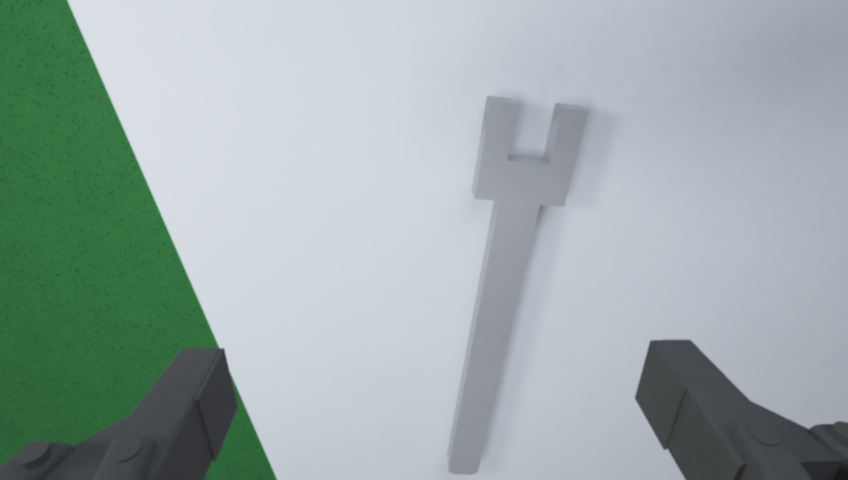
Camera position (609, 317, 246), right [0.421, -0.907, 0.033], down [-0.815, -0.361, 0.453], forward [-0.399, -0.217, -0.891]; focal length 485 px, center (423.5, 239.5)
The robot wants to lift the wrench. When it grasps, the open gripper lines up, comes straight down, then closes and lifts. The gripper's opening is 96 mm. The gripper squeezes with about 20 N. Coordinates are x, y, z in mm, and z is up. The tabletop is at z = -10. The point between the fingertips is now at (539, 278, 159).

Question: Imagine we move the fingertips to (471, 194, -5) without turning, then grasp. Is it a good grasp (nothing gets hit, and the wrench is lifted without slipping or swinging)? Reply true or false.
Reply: true
